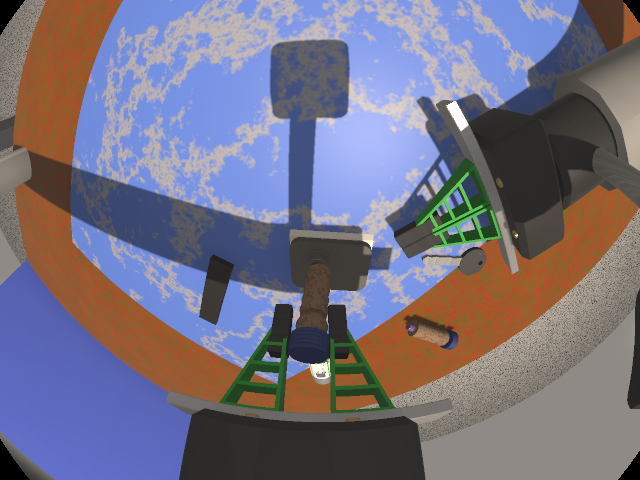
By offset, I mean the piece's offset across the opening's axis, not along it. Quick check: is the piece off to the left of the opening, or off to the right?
It's off to the right.

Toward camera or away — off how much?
2 mm toward the camera.
